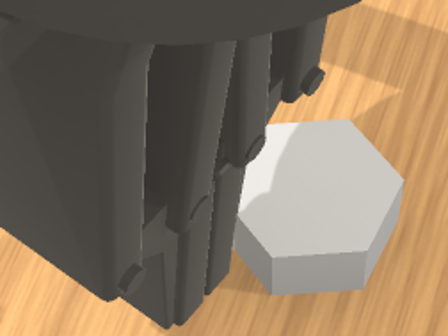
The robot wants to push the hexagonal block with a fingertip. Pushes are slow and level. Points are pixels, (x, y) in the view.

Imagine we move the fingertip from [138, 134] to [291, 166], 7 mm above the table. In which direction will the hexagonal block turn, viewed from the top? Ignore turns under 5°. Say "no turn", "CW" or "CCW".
CW
